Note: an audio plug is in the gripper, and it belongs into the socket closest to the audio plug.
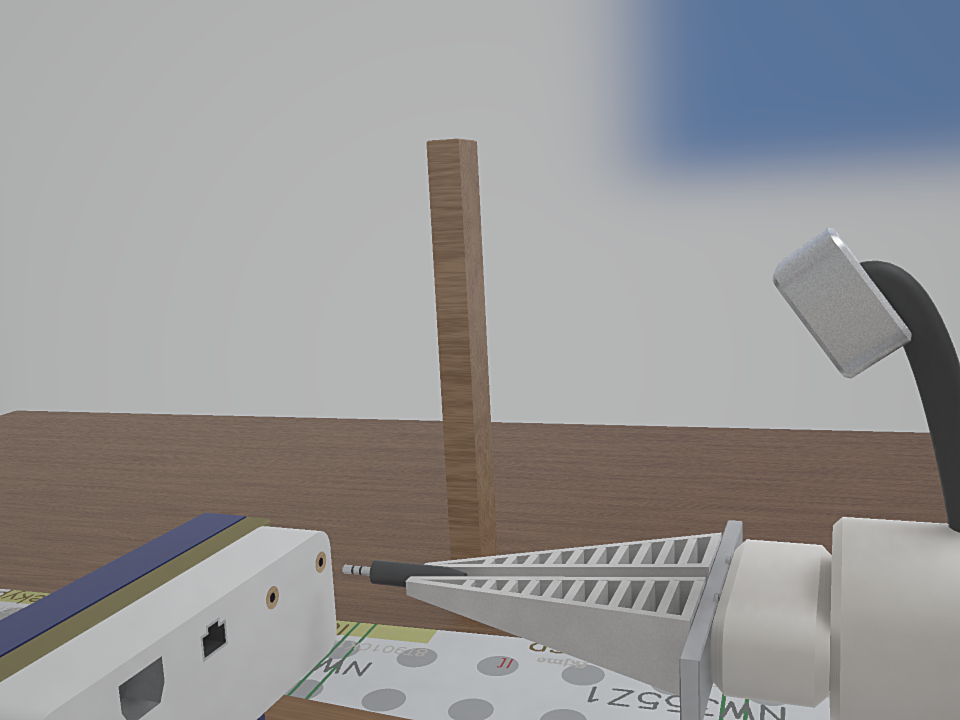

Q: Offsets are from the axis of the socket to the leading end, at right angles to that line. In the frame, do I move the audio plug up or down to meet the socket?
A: up
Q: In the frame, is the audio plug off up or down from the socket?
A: down
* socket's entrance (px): (320,562)
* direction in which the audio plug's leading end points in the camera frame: [-0.94, -0.01, 0.35]
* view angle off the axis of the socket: 61 deg
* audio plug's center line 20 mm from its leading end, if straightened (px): (388,573)
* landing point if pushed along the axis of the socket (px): (321,566)
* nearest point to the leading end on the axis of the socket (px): (343,564)
